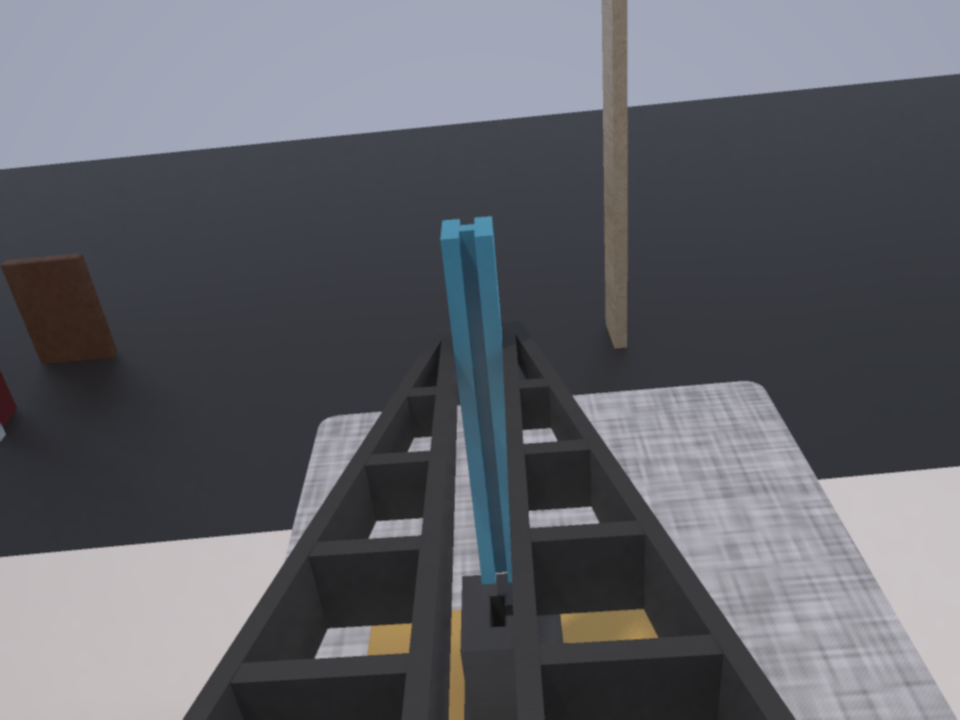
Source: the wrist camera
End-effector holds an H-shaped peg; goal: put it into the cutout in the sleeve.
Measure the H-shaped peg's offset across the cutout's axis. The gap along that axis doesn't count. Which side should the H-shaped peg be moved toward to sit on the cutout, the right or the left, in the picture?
right
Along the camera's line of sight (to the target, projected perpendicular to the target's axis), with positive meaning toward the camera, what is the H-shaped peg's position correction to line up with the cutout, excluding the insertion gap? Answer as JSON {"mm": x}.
{"mm": 3.8}
